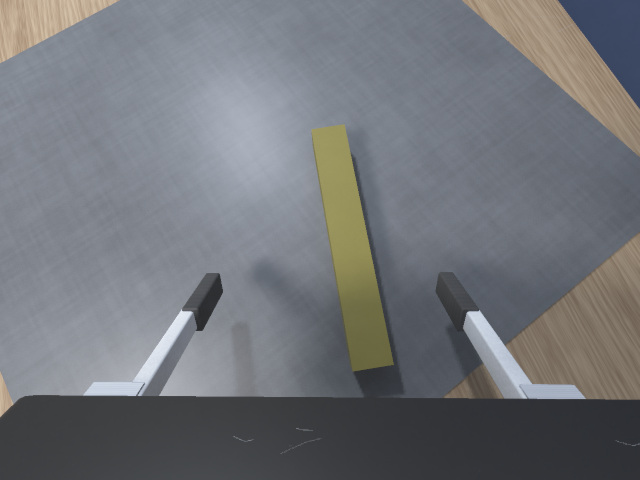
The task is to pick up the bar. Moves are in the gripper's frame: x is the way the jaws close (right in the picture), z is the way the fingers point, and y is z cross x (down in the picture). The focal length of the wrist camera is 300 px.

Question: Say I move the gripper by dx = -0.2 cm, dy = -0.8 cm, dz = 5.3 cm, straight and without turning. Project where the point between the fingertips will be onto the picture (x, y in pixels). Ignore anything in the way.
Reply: [325, 225]

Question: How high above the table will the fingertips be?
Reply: -1.1 cm

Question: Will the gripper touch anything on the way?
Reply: Yes
